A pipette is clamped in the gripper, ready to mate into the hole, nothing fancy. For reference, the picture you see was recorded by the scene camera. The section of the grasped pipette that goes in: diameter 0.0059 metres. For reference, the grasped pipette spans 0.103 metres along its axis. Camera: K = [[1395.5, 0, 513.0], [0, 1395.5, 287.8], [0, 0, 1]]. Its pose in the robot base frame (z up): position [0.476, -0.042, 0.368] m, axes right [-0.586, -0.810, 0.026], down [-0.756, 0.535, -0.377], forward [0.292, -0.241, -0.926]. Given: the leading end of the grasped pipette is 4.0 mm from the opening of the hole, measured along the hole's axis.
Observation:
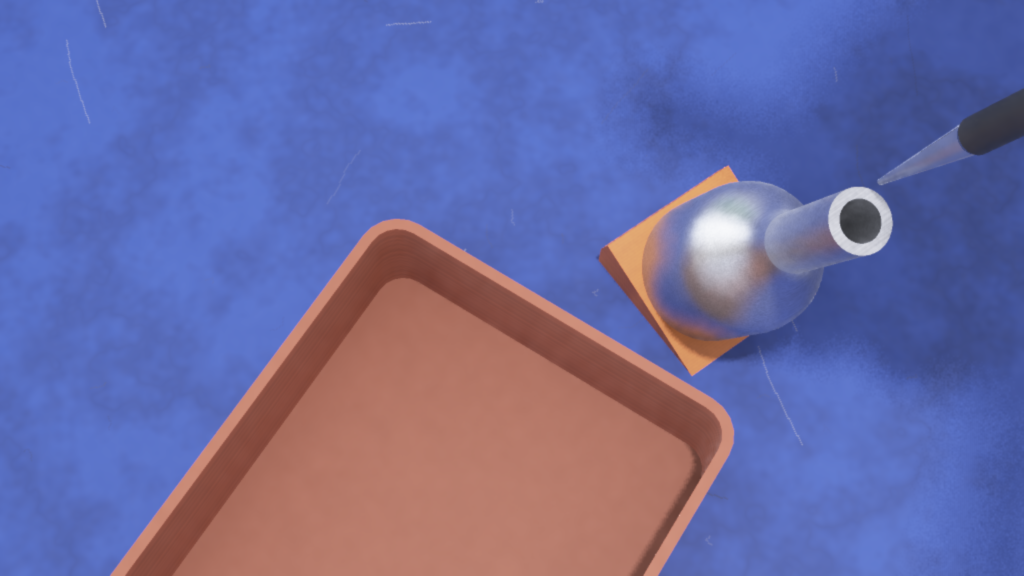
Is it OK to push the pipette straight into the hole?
No. Swing the pipette's tail end 3° toward the bottom of the picture and 5° to the near side, pivoting on its tip. Move the pipette 5.7 mm toward the bottom of the picture and 4.3 mm to the near side. Then guide it straight in.
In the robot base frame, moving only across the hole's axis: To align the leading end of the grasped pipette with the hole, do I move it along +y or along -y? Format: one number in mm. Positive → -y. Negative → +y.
-5.6
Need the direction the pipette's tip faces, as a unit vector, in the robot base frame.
[0.30, 0.09, -0.95]
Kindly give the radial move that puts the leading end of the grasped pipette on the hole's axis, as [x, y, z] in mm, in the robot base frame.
[-4.2, 5.6, -1.5]
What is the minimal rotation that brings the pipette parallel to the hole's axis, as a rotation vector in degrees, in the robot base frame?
[-5, -2, -2]
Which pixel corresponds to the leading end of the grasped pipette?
(880, 182)
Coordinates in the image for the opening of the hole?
(860, 221)
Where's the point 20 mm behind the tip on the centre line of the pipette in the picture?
(940, 152)
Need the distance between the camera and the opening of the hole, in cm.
27.1 cm
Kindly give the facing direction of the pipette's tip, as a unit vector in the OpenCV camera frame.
[-0.27, 0.18, 0.94]
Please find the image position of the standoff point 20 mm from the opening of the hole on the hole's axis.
(913, 203)
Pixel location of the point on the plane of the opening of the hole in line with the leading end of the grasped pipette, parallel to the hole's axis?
(870, 185)
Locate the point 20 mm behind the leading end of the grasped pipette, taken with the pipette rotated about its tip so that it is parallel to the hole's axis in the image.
(935, 161)
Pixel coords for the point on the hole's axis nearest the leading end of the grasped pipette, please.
(870, 217)
